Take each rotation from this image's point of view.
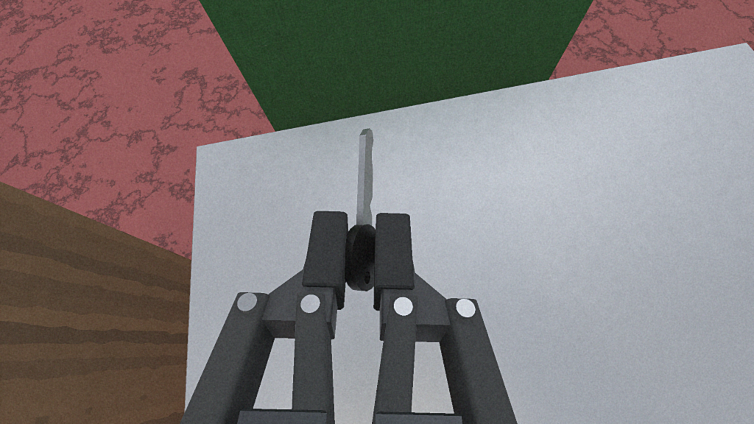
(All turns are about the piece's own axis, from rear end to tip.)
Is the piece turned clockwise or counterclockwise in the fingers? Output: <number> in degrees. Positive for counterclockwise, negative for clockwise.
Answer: 26
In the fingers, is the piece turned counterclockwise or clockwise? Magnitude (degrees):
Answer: 26° counterclockwise
